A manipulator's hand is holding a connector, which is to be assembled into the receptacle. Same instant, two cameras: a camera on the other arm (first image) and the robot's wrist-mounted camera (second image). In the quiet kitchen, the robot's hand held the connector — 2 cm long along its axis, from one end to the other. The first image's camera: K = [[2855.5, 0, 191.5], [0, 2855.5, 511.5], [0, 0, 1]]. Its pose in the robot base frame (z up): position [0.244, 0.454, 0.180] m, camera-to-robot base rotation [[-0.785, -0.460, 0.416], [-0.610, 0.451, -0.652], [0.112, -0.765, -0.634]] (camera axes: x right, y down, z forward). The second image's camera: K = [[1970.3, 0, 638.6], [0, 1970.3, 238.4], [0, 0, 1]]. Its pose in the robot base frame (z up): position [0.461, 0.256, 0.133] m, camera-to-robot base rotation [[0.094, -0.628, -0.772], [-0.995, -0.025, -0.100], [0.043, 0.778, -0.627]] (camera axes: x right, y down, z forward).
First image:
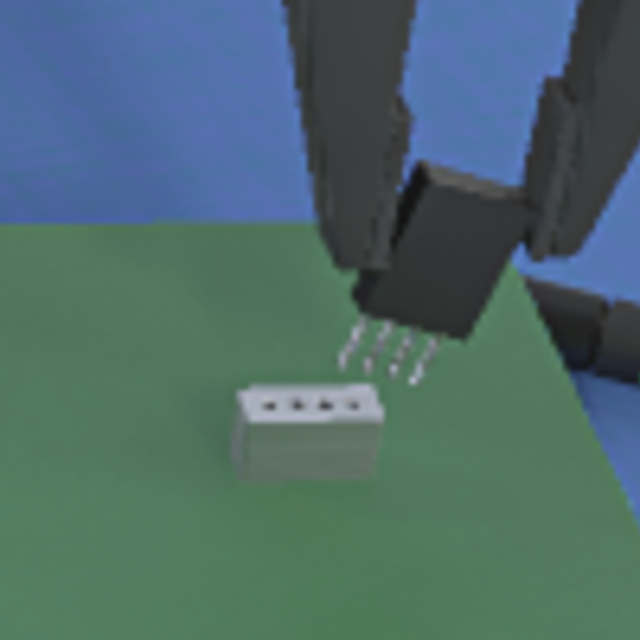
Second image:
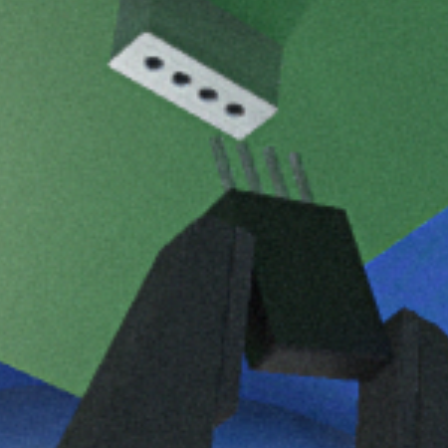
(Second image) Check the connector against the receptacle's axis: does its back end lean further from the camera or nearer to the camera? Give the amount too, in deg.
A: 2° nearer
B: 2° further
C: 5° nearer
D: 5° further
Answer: D
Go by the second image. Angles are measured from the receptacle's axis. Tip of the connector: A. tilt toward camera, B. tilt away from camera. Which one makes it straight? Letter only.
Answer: B
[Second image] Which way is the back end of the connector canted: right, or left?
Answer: It's canted right.
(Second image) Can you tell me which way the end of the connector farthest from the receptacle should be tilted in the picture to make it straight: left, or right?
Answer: Left
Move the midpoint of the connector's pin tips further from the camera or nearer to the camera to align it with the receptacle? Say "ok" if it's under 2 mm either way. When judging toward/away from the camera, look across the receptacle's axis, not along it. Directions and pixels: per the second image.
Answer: Nearer
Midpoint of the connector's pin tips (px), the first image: (378,374)
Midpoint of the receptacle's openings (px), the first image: (311,403)
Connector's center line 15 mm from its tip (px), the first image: (451,233)
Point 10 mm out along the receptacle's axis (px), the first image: (327,314)
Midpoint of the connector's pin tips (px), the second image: (255,147)
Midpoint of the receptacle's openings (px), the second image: (194,87)
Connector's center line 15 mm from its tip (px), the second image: (305,307)
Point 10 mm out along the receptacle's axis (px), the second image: (181,185)
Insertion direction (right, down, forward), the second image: [-0.04, -0.78, 0.63]
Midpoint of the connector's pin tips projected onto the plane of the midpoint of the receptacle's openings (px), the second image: (258,120)
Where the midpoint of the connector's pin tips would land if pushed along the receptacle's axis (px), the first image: (373,399)
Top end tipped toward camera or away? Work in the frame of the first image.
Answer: away
